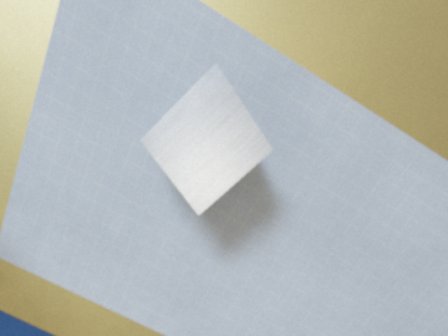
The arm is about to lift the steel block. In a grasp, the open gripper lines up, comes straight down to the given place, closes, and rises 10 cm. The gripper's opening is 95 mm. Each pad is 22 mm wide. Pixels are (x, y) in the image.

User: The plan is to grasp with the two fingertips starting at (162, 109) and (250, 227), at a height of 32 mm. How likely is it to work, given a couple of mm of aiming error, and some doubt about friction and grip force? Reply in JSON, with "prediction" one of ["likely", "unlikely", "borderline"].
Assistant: {"prediction": "likely"}
